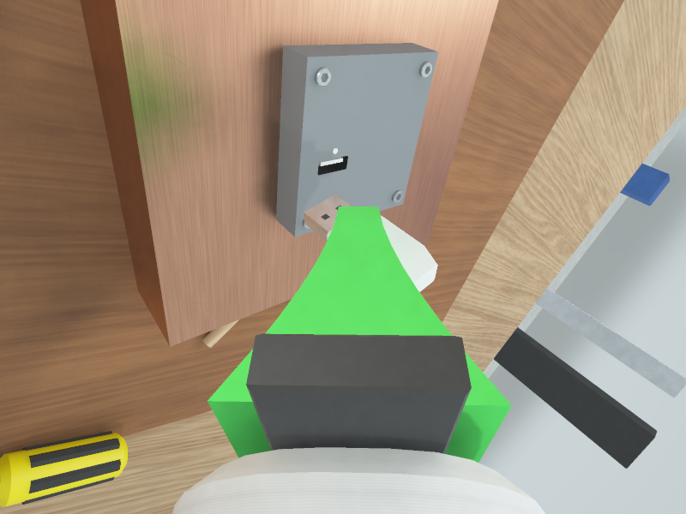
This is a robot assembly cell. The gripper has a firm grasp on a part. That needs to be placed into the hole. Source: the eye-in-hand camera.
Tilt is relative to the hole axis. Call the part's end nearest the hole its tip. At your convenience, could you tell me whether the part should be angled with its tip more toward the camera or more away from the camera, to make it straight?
Away
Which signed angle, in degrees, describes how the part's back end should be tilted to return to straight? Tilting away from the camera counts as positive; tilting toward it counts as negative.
-6°
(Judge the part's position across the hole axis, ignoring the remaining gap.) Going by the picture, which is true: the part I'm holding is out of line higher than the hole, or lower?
lower
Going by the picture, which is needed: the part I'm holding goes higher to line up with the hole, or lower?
higher
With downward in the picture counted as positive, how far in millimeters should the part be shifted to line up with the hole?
-13.4 mm
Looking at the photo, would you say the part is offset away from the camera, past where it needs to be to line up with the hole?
No
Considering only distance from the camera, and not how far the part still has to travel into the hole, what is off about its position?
It is too close to the camera
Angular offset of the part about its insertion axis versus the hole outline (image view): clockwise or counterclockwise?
counterclockwise
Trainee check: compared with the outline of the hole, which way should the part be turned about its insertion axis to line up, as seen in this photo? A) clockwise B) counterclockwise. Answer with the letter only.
A
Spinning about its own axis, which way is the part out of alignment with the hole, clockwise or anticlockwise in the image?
It's out anticlockwise.
